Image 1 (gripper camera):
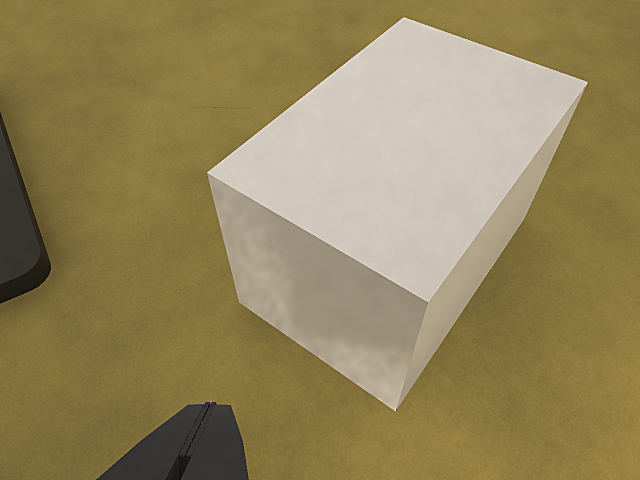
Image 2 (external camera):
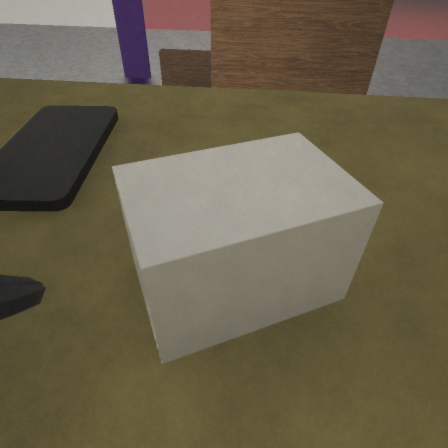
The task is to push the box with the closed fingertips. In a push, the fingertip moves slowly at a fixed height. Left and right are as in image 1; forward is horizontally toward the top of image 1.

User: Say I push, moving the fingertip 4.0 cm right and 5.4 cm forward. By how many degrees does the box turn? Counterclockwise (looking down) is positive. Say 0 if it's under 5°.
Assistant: 0
